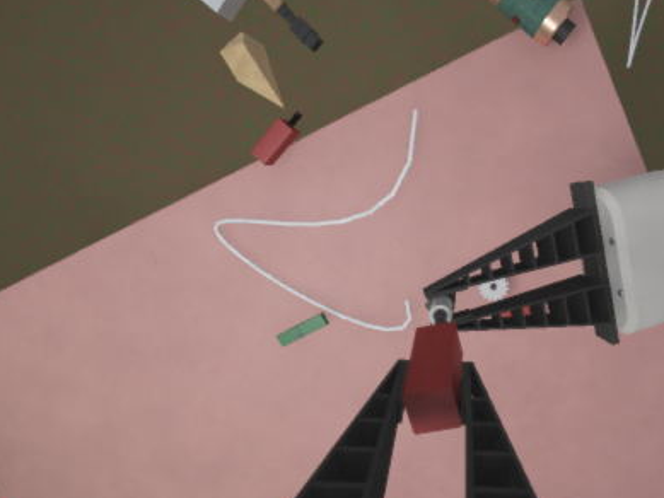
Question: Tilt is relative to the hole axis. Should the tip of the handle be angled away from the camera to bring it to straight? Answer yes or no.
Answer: yes
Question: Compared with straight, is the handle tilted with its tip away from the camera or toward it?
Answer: It's tilted with its tip toward the camera.
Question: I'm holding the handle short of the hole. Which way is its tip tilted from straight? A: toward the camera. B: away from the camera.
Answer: A
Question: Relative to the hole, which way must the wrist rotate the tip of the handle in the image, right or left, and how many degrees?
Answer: Right, 2 degrees
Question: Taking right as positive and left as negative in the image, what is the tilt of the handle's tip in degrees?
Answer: -2°
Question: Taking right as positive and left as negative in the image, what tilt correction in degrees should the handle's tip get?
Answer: 2°
